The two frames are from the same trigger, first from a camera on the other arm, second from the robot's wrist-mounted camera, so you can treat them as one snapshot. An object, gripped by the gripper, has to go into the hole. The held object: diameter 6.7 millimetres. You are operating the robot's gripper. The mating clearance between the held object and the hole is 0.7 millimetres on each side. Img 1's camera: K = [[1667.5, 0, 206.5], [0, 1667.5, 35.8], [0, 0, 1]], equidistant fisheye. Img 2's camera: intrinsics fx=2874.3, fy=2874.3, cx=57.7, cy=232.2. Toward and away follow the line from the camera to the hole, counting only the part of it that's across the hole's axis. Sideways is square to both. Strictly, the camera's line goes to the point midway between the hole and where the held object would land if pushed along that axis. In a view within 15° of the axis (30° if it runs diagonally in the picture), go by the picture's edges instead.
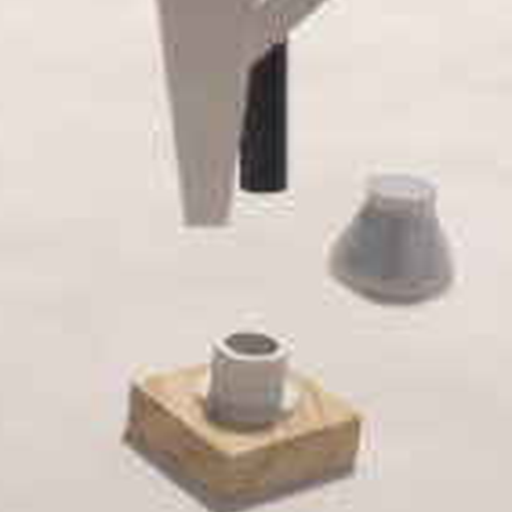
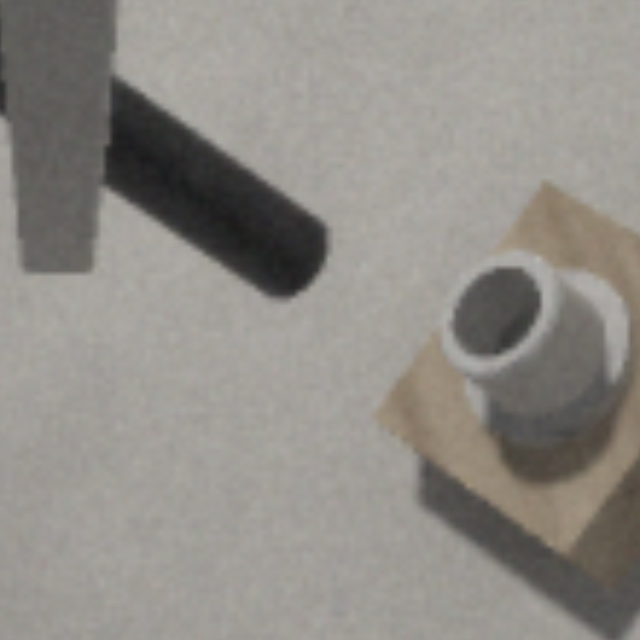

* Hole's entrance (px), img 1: (252, 343)
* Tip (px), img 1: (263, 186)
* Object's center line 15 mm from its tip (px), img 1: (263, 80)
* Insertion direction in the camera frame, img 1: [-0.09, 0.96, 0.27]
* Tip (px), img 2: (293, 257)
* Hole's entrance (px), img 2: (495, 311)
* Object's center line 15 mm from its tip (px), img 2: (153, 161)
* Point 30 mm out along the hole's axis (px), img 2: (285, 135)
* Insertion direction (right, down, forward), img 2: [0.61, 0.45, 0.65]
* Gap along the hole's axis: 28.9 mm
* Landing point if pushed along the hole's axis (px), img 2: (499, 421)
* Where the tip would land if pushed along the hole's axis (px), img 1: (243, 373)
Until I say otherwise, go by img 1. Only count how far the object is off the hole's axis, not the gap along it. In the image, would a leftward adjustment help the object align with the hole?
No
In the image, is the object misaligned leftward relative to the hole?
Yes
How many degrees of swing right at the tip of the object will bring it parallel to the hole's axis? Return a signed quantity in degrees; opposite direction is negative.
-5.5
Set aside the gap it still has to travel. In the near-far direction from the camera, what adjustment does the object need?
Move it farther from the camera.
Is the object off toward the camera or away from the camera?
toward the camera
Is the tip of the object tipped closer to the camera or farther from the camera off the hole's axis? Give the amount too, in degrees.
Closer, 2.5°
